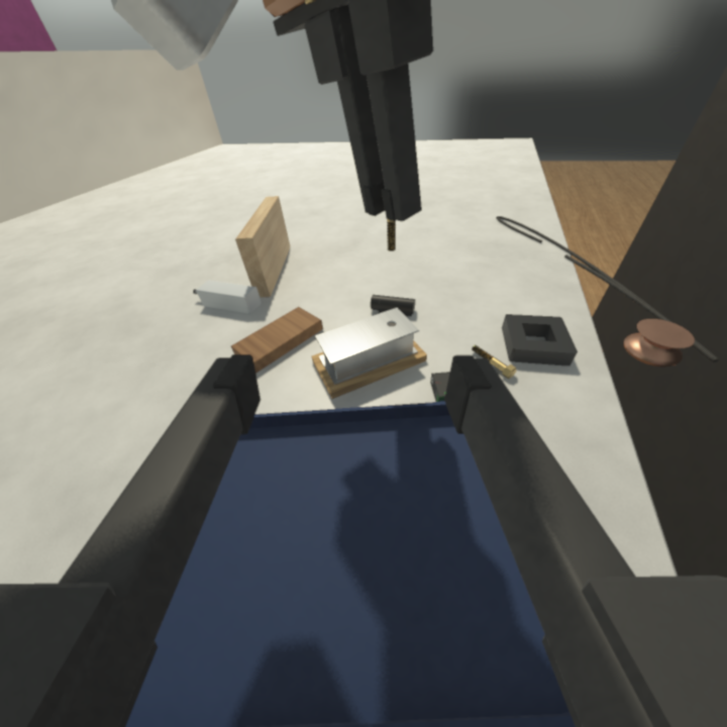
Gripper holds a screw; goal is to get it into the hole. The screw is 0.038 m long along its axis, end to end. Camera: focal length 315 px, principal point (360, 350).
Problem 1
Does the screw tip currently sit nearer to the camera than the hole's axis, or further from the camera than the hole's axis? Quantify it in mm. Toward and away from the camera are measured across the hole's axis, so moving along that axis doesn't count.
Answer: 0.0 mm

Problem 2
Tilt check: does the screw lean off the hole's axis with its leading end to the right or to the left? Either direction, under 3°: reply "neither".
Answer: neither

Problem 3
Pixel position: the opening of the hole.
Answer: (391, 323)

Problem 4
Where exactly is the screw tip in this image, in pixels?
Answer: (391, 249)

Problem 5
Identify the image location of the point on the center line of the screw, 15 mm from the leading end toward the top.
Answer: (391, 227)

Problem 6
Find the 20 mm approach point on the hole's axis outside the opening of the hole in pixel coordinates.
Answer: (391, 302)

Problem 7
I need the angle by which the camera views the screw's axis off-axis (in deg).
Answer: 65°

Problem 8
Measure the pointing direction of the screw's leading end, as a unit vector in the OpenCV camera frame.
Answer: [0.07, 0.73, 0.68]

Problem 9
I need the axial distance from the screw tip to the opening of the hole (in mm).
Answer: 62.3 mm

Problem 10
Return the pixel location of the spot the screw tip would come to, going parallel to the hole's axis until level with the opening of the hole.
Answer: (391, 323)

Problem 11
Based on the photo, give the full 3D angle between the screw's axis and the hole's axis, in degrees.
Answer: 0°
